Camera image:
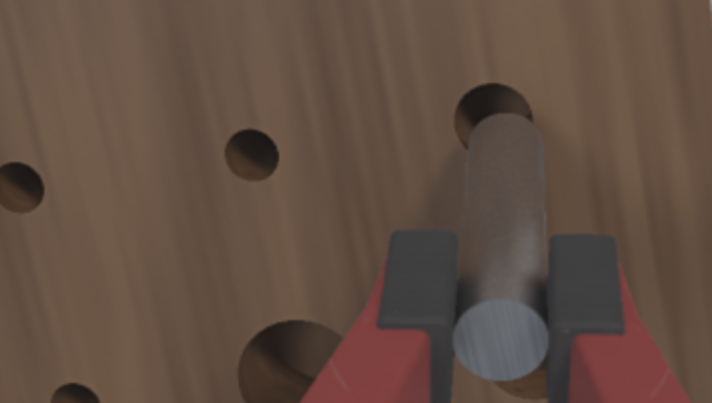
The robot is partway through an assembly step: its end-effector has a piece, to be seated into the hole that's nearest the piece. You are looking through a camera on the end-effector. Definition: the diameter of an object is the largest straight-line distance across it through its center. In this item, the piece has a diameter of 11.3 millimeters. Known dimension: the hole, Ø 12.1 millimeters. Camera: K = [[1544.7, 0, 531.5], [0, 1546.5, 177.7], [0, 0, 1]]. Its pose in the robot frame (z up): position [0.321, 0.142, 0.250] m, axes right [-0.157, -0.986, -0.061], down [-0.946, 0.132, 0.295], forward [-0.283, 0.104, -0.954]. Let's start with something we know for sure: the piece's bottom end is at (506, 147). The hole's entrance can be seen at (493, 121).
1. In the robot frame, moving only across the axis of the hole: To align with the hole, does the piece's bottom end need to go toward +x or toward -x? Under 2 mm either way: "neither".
+x
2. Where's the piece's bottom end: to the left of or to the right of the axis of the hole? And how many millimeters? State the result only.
Right, 2.9 mm
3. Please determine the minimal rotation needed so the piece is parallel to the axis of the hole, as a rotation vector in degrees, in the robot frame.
[-2, 10, 0]
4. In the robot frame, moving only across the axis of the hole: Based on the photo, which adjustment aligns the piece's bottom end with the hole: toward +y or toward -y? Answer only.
+y
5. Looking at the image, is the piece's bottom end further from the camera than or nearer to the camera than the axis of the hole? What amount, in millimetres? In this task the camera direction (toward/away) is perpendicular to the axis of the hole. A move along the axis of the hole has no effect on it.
Further, 1.7 mm
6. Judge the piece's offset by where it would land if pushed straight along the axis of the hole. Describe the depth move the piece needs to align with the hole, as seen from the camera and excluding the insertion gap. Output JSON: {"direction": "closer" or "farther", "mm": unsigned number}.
{"direction": "closer", "mm": 1.7}
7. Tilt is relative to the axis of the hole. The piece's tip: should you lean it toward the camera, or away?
away
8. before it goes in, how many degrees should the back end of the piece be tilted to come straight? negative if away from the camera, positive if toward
+8.0°
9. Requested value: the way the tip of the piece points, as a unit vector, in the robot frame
[0.17, 0.04, -0.98]
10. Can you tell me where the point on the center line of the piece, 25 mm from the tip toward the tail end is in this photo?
(503, 228)
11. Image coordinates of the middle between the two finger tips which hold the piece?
(502, 284)
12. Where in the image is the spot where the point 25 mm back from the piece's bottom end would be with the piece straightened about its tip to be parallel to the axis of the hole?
(491, 199)
